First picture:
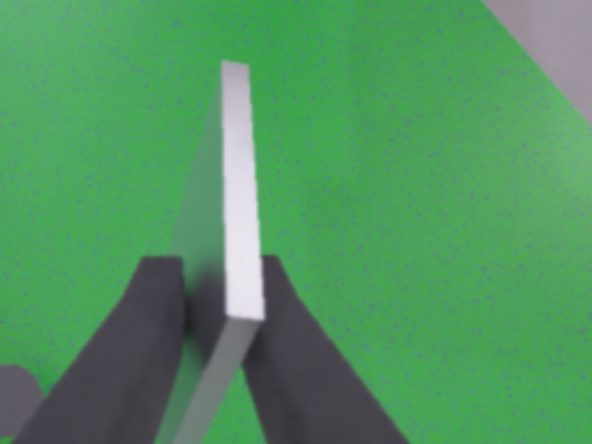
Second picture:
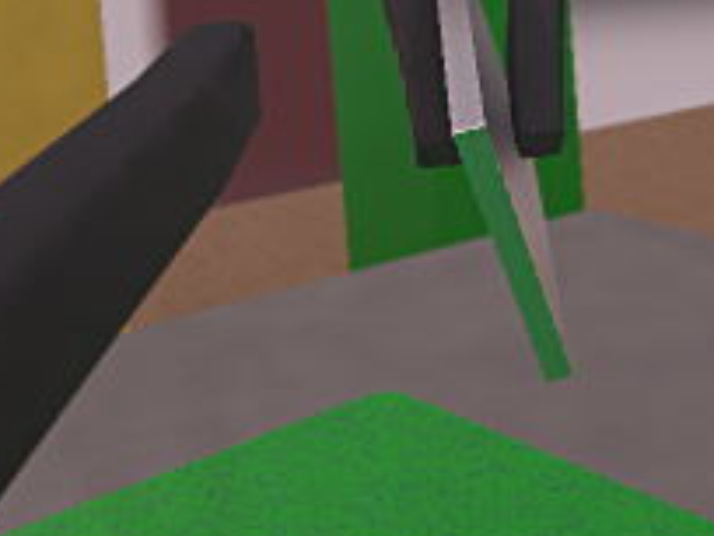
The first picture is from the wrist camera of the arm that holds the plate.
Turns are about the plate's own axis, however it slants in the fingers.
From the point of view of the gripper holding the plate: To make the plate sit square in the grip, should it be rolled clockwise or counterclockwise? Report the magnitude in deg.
Counterclockwise, 13.4°
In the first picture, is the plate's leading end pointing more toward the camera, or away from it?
Away
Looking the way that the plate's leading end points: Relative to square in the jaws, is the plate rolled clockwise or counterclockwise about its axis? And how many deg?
Clockwise, 13.4°
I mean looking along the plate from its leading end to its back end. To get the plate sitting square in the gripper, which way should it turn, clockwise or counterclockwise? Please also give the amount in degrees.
Clockwise, 13.4°
